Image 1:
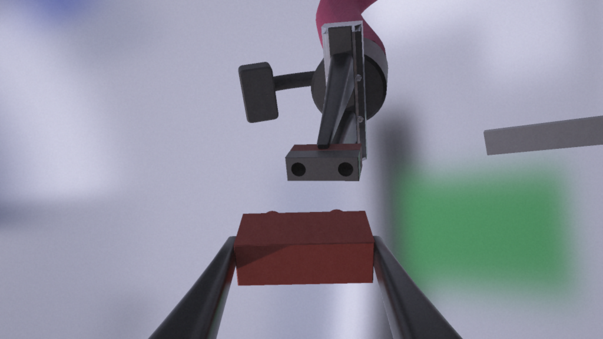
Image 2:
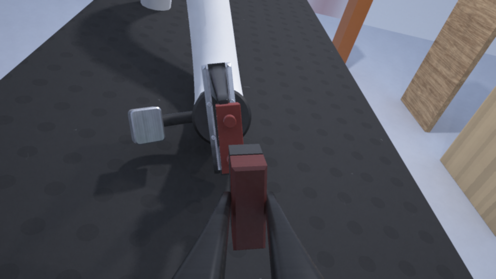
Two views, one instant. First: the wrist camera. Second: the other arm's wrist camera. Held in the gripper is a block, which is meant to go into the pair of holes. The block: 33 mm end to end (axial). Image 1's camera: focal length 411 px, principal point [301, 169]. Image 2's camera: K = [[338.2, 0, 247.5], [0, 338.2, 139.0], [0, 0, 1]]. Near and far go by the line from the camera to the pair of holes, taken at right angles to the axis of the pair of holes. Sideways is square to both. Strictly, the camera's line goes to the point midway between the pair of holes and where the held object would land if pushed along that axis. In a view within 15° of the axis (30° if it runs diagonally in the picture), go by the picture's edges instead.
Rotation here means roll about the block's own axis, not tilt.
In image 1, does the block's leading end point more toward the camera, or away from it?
Away
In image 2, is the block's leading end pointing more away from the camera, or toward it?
Toward
